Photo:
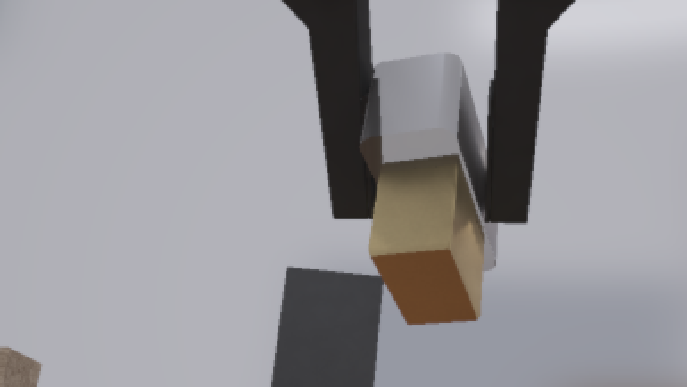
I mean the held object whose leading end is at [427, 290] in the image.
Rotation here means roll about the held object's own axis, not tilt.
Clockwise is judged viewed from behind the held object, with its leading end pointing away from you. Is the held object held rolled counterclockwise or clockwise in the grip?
Clockwise
